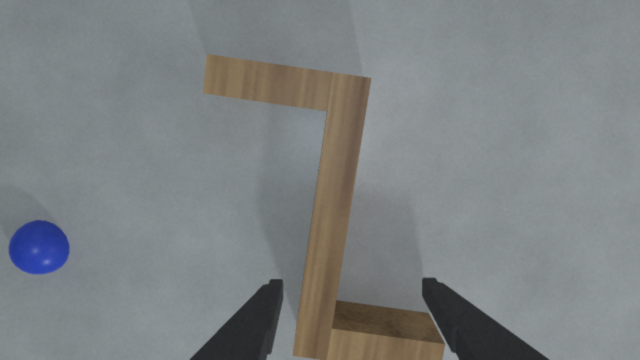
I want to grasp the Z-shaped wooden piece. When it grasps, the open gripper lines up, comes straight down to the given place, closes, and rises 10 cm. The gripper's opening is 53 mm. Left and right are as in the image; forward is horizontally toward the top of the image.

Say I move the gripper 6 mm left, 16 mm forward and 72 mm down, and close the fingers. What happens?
It's held firmly, and lifts cleanly.
